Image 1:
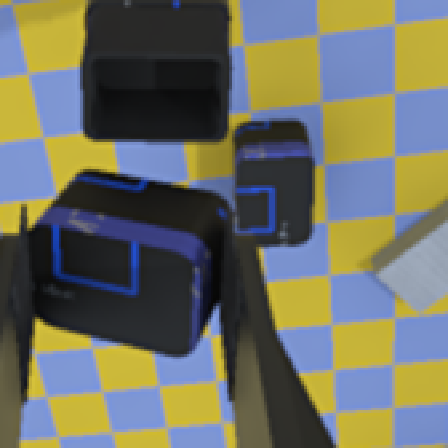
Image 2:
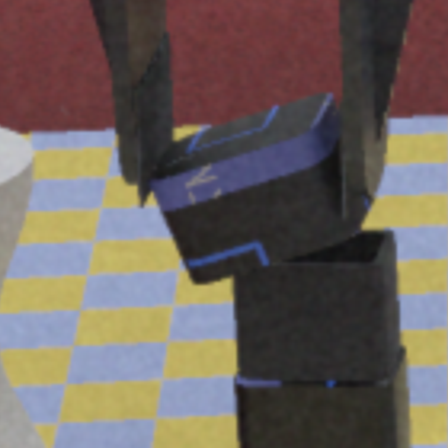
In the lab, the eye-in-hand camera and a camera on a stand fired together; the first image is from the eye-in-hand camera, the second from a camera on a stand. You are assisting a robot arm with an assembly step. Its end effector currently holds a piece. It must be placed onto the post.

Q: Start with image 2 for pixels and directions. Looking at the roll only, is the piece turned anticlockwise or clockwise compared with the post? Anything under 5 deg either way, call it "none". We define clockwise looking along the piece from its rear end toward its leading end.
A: none

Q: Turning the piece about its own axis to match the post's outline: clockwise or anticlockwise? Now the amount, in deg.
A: 0 deg

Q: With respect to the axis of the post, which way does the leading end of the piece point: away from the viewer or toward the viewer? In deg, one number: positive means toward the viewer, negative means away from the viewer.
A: 5

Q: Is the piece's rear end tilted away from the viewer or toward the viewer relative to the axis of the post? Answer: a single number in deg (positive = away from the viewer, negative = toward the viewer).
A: 5

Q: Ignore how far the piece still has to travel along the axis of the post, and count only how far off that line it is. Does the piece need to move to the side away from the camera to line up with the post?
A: Yes

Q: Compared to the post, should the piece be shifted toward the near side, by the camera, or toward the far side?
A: Toward the far side, 18.0 mm.
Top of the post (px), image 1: (155, 99)
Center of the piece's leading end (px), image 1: (151, 230)
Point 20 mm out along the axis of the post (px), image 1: (153, 163)
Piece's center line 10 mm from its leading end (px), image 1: (128, 264)
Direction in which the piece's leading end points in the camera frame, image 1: [0.36, -0.55, 0.76]
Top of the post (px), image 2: (313, 246)
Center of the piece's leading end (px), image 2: (284, 240)
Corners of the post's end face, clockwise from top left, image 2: (247, 227), (397, 229), (381, 267), (227, 265)
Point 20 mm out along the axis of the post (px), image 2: (306, 123)
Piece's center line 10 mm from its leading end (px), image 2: (259, 180)
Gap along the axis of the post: 8.6 mm
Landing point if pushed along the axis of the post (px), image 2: (288, 294)
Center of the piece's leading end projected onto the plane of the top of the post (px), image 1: (152, 202)

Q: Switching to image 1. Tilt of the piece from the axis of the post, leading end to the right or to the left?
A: Right

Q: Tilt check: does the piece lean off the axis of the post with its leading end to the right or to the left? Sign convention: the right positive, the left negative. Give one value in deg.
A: 19
